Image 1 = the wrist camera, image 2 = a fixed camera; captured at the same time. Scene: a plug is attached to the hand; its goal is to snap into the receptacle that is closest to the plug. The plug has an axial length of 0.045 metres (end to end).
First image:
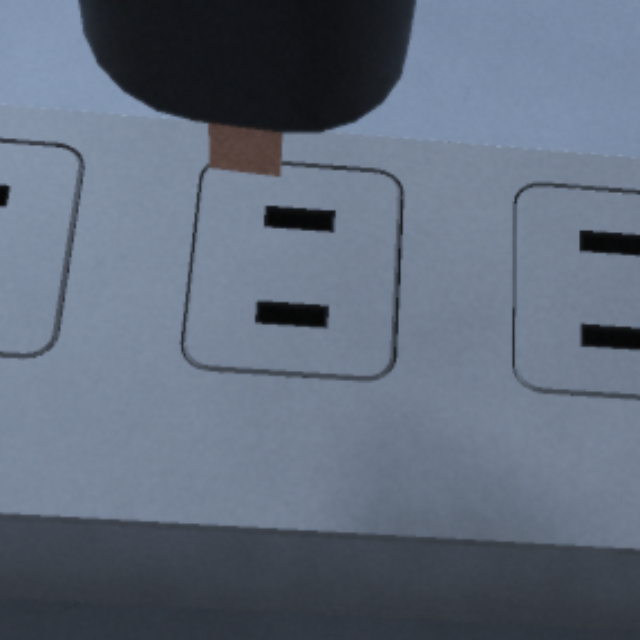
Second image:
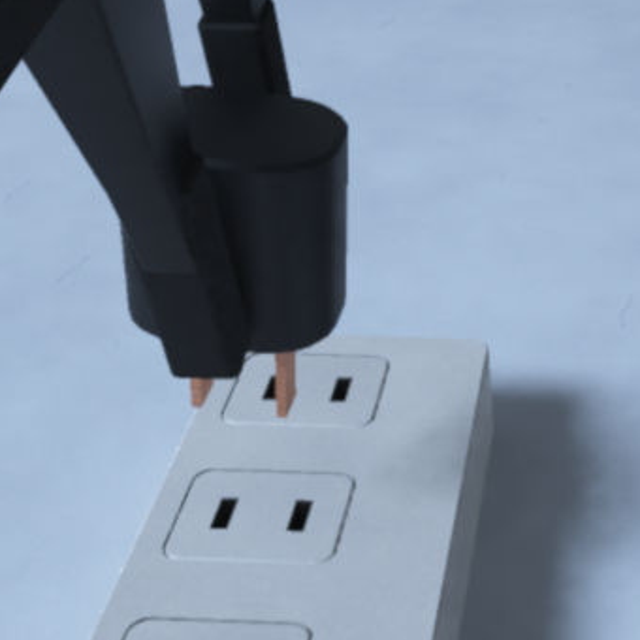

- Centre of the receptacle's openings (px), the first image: (296, 265)
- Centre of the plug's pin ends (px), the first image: (251, 107)
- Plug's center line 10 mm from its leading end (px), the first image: (251, 34)
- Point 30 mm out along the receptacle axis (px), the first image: (287, 59)
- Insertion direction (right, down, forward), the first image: [-0.11, 0.38, 0.92]
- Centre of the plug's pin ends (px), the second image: (244, 402)
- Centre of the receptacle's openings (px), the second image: (262, 514)
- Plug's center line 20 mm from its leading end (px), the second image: (240, 286)
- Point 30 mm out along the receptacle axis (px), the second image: (231, 367)
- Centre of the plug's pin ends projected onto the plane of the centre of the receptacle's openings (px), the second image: (270, 528)
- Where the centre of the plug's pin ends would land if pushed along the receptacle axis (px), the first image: (264, 280)
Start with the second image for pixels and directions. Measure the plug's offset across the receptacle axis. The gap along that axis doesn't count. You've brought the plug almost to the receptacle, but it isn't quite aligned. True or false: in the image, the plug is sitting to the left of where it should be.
False
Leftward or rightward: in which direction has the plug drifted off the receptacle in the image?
Rightward
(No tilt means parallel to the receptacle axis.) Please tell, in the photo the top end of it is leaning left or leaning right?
right
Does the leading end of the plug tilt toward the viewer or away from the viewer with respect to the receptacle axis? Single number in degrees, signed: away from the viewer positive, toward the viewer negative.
-1
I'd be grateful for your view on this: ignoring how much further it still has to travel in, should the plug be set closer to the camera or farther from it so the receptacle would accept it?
farther
